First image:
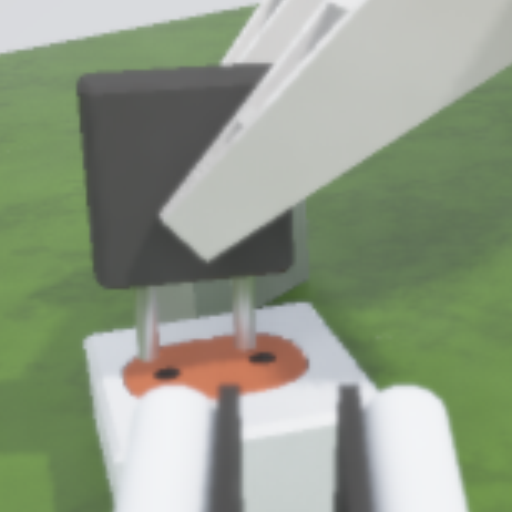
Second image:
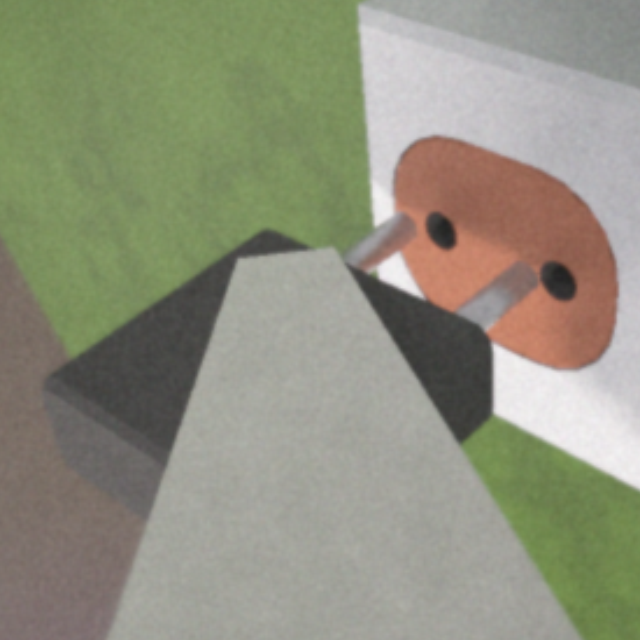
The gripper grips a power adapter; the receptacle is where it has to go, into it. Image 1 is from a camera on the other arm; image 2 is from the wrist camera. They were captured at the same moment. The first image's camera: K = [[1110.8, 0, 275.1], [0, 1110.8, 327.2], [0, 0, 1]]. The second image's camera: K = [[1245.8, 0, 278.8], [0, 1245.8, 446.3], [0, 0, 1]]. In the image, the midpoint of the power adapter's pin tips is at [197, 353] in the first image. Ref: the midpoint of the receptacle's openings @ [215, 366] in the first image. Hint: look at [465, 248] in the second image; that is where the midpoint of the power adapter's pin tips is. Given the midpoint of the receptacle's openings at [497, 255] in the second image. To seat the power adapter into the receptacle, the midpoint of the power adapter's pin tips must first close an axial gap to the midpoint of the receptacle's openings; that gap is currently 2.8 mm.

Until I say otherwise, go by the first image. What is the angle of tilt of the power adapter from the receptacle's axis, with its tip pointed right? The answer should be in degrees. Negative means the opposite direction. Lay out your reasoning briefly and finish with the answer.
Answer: Tip at [197, 353]
50 mm back along its center line: [184, 98]
If it were straight, that would be at [171, 98]
The difference has a component of 12.5 px right
At about 5.63 px/mm, that's 12.5 / 5.63 = 2.2 mm
Its back end leans asin(2.2 / 50) = 3° that way, so its tip points left
Final answer: -3

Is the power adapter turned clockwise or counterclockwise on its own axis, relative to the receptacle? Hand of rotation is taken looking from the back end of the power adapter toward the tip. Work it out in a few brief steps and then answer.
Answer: Across its tip, its midline runs from [138, 359] to [255, 346]
Matched to the receptacle, that would run from [138, 360] to [255, 346]
So it's rolled about 2° clockwise
Final answer: clockwise

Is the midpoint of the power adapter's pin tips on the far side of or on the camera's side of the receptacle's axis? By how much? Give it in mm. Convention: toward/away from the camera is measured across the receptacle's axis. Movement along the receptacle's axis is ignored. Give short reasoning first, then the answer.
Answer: The first image: tip at [197, 353], receptacle at [215, 366]
The second image: tip at [465, 248], receptacle at [497, 255]
Let g be the gap along the axis, d the offset away from the first image's camera, and s the offset to the right in the first image
s ≈ -3.1 mm
In the first image it looks 2.9 mm out along the axis: 0.91 g + 0.42 d = 2.9
In the second image it looks 2.8 mm out along the axis: 0.77 g - 0.53 d - 0.37 s = 2.8
Solving: g = 2.8 mm, d = 0.9 mm
Final answer: 0.9 mm to the far side

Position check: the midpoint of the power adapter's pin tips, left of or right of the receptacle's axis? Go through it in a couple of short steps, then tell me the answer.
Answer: Tip at [197, 353], receptacle at [215, 366]
Gap along the axis ≈ 2.8 mm
Pushed straight in, it lands at [199, 366]
Its miss has a component of 16.0 px left
Scale that way ≈ 5.1 px/mm
Offset = 16.0 / 5.1 = 3.1 mm
Final answer: left

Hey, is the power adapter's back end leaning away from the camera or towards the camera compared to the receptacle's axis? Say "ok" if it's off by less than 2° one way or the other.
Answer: ok
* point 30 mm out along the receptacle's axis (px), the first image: [201, 220]
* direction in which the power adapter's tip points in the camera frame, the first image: [0.02, 0.92, 0.40]
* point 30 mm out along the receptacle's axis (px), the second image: [332, 371]
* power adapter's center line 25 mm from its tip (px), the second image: [333, 350]
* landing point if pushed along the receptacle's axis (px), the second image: [479, 238]

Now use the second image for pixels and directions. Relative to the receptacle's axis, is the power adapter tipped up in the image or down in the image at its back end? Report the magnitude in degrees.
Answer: 2° down

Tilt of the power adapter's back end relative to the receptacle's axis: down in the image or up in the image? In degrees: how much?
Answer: 2° down
